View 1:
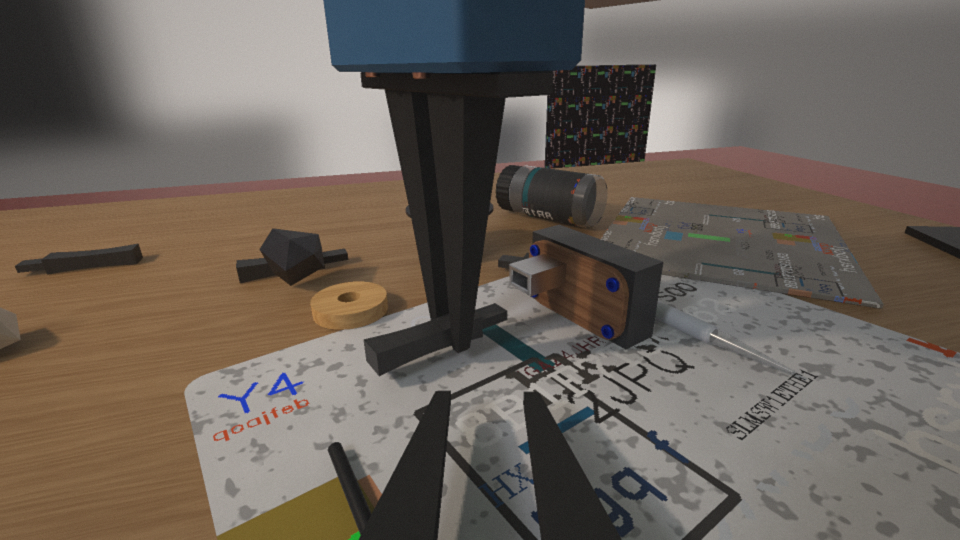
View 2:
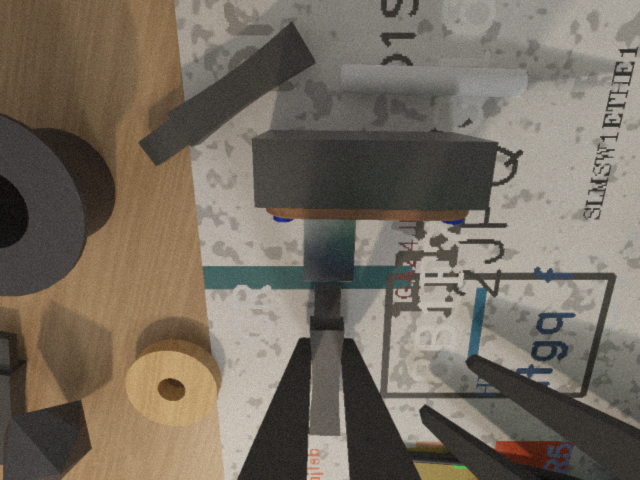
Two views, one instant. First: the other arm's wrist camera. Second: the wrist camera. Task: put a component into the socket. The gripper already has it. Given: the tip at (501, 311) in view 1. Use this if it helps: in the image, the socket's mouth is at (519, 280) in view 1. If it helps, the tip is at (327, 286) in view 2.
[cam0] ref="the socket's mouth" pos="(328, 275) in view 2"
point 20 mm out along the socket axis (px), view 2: (326, 331)
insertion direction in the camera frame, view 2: [0.01, -0.95, -0.32]
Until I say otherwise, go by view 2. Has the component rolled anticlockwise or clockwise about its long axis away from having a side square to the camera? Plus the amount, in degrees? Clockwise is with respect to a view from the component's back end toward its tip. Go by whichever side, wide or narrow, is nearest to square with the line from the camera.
clockwise, 1°
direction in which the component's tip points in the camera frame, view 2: [0.01, -0.95, -0.32]
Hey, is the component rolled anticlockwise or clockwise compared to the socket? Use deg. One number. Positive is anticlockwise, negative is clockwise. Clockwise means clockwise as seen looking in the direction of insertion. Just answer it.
0
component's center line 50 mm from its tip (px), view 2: (325, 405)
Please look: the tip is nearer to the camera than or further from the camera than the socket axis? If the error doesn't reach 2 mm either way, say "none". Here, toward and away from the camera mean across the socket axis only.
further
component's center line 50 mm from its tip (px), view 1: (396, 348)
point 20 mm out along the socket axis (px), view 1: (481, 292)
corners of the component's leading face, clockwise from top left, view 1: (495, 303), (507, 310), (507, 319), (495, 311)
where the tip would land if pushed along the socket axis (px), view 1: (519, 305)
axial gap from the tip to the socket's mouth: 9.8 mm
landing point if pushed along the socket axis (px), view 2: (328, 260)
